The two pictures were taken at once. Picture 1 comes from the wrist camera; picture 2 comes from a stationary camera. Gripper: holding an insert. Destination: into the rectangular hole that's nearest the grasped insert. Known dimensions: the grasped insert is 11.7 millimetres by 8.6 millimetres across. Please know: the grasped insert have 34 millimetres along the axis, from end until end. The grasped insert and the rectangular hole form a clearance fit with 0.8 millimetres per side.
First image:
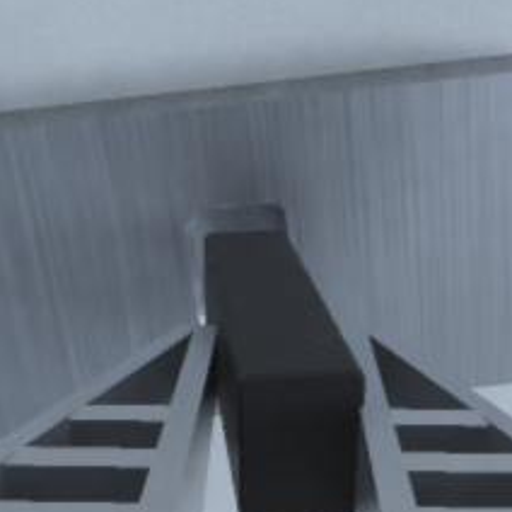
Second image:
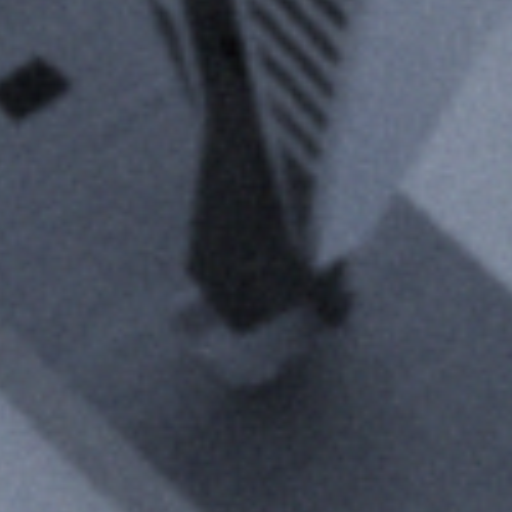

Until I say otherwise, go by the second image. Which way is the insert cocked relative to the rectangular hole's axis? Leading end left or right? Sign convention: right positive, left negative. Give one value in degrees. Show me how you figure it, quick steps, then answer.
Leading end at (264, 274)
10 mm back along its center line: (274, 210)
If it were straight, that would be at (263, 202)
The difference has a component of 10.9 px right
At about 11.83 px/mm, that's 10.9 / 11.83 = 0.9 mm
Its tail end leans asin(0.9 / 10) = 5° that way, so its leading end points left
Final answer: -5
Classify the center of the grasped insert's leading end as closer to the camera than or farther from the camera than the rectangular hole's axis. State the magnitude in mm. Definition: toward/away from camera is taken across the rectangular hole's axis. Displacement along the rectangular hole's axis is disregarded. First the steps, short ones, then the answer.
The second image: leading end at (264, 274), rectangular hole at (263, 308)
The first image: leading end at (246, 285), rectangular hole at (244, 267)
Let g be the gap along the axis, d the offset away from the second image's camera, and s the offset to the right in the second image
s ≈ 0.1 mm
In the second image it looks 3.0 mm out along the axis: 0.59 g + 0.8 d = 3.0
In the first image it looks 1.8 mm out along the axis: 0.35 g - 0.49 d - 0.8 s = 1.8
Solving: g = 5.2 mm, d = -0.1 mm
Final answer: 0.1 mm closer
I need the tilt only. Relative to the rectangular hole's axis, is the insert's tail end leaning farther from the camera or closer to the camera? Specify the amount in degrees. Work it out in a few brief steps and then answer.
If it were straight, the insert would be seen about 37° from end-on
It's seen about 33° from end-on
Its tail end leans 37 - 33 = 4° closer to the camera, so its leading end points farther from the camera
Final answer: 4° closer
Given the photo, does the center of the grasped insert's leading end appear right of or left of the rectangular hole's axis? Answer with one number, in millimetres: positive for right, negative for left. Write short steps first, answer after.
Leading end at (264, 274), rectangular hole at (263, 308)
Gap along the axis ≈ 5.3 mm
Pushed straight in, it lands at (265, 310)
Its miss has a component of 1.7 px right
Scale that way ≈ 11.51 px/mm
Offset = 1.7 / 11.51 = 0.1 mm
Final answer: 0.1
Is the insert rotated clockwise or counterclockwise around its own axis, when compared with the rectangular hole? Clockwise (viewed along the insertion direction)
clockwise
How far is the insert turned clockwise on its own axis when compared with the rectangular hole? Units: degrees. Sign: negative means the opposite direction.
7
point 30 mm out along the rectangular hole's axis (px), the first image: (240, 401)
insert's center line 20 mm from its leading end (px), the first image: (273, 365)
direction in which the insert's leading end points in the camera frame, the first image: [-0.15, -0.34, 0.93]
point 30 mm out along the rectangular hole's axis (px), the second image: (260, 91)
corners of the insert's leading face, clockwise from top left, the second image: (180, 266), (293, 208), (348, 281), (235, 340)
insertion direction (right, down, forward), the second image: [-0.04, 0.68, 0.73]
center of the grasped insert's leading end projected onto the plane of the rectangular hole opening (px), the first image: (246, 267)
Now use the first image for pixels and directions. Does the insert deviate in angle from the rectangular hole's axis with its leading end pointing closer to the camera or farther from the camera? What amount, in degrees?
2° farther
